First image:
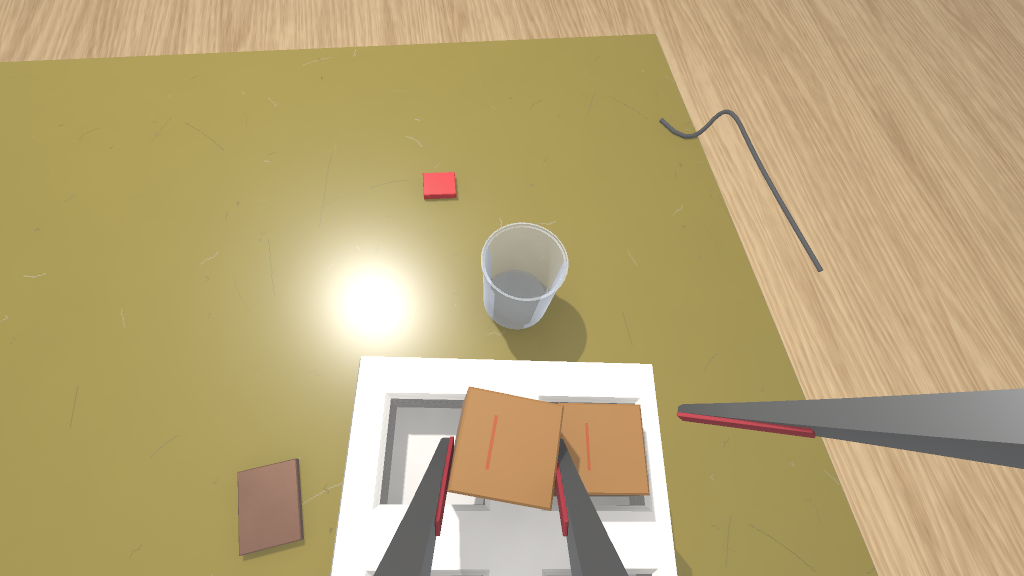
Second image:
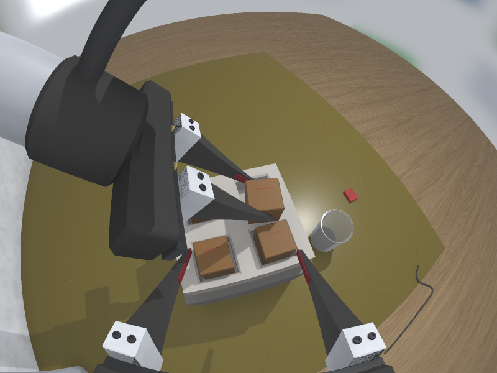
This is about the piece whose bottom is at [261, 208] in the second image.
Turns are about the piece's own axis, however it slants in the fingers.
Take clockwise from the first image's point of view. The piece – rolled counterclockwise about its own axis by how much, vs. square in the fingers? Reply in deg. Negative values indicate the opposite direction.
-9

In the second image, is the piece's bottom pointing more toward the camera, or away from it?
Away

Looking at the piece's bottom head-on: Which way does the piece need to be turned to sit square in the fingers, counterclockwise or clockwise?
Clockwise
